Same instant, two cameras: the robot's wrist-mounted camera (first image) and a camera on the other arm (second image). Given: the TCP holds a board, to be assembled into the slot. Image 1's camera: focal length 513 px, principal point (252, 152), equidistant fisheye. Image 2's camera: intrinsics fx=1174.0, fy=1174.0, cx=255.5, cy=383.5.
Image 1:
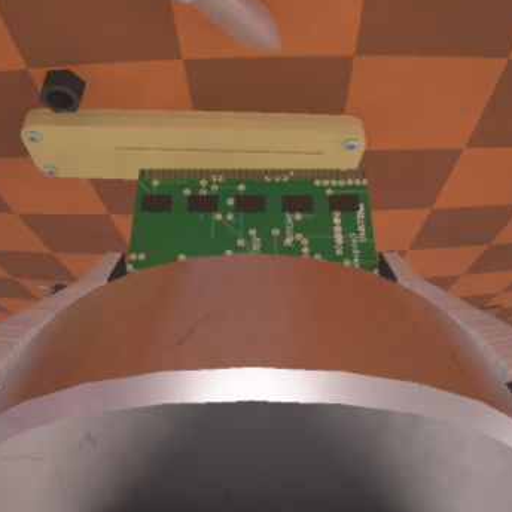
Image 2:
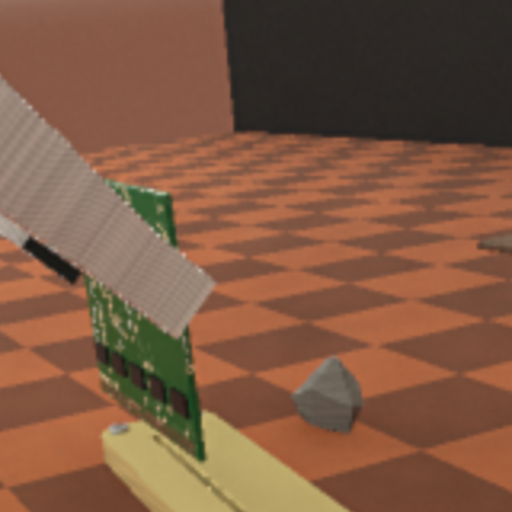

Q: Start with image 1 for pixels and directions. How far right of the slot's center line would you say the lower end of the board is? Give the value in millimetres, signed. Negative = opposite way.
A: 11.4
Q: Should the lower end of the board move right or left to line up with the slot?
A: Left
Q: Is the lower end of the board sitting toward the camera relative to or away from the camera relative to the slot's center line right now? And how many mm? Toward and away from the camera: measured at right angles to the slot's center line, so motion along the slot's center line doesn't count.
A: Toward, 7.6 mm
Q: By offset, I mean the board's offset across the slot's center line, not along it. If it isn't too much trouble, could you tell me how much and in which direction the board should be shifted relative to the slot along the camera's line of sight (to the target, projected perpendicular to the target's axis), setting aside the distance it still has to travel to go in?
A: 7.6 mm away from the camera
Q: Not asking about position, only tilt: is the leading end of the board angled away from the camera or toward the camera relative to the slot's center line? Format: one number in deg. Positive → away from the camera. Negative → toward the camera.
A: 1.3
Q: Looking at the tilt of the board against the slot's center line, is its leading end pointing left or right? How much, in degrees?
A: 0.0°
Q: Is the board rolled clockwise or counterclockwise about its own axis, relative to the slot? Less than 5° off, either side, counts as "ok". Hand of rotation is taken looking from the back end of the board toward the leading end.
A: ok
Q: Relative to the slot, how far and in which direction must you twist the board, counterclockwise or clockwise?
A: Twist it 2.6° clockwise.
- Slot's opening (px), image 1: (217, 151)
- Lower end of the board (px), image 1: (252, 170)
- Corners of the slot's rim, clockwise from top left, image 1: (115, 147), (319, 152), (318, 155), (116, 150)
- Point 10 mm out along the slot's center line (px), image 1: (215, 177)
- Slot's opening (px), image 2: (197, 473)
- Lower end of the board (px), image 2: (148, 422)
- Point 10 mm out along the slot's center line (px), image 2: (193, 434)
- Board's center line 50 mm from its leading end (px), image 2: (119, 223)
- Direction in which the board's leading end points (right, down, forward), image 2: [0.11, 0.95, 0.29]
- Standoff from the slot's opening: 11.5 mm
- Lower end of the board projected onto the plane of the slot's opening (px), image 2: (154, 466)
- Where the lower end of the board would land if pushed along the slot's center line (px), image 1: (252, 139)
